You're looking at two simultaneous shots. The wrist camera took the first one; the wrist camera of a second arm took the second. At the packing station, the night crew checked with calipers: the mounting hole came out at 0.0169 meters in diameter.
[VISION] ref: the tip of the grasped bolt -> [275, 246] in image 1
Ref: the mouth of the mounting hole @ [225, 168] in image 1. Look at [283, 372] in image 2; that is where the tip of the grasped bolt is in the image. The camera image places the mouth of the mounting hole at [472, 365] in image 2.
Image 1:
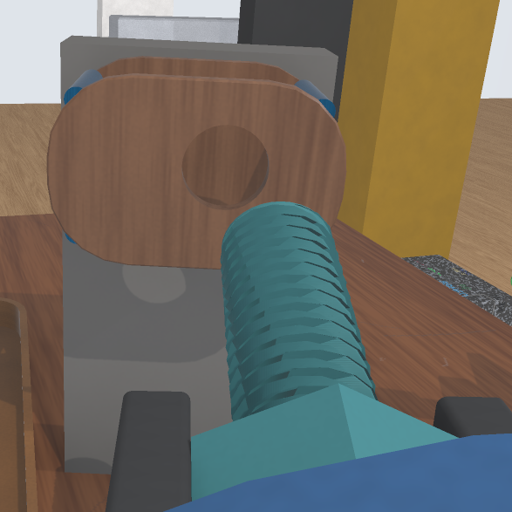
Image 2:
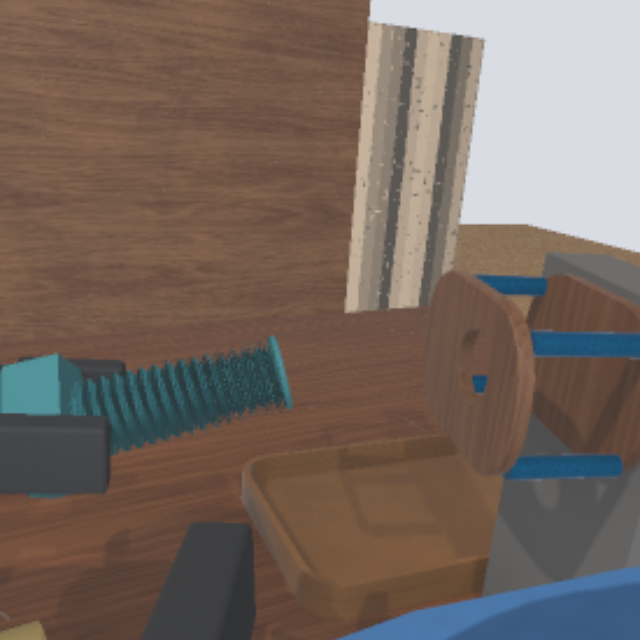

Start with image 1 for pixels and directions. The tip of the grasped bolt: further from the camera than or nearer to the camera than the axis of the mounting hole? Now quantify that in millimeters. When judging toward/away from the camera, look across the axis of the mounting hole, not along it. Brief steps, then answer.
Image 1: leading end at [275, 246], mounting hole at [225, 168]
Image 2: leading end at [283, 372], mounting hole at [472, 365]
Let g be the gap along the axis, d the offset away from image 1's camera, and s the offset to the right in image 1
s ≈ 4.7 mm
In image 1 it looks 12.1 mm out along the axis: 0.26 g + 0.96 d - 0.06 s = 12.1
In image 2 it looks 37.4 mm out along the axis: 0.93 g + 0.01 d - 0.38 s = 37.4
Solving: g = 42.1 mm, d = 1.5 mm
Final answer: 1.5 mm further
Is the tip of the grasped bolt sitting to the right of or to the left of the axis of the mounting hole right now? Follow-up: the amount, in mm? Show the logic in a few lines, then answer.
Leading end at [275, 246], mounting hole at [225, 168]
Gap along the axis ≈ 42.3 mm
Pushed straight in, it lands at [251, 169]
Its miss has a component of 24.6 px to the right
Scale that way ≈ 5.22 px/mm
Offset = 24.6 / 5.22 = 4.7 mm
Final answer: 4.7 mm right
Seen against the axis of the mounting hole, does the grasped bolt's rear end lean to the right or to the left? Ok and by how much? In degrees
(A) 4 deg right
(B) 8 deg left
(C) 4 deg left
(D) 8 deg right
C
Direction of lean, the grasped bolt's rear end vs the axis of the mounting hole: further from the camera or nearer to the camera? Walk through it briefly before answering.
If it were straight, the grasped bolt would be seen about 22° from end-on
It's seen about 36° from end-on
Its rear end leans 36 - 22 = 14° further from the camera, so its leading end points nearer to the camera
Final answer: Further
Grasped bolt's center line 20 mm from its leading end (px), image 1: [292, 343]
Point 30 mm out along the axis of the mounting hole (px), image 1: [235, 217]
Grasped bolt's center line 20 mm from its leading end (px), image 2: [185, 396]
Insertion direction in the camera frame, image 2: [0.98, 0.00, 0.21]
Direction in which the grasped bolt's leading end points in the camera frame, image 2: [0.96, -0.25, 0.11]
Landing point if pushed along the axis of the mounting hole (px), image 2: [481, 373]
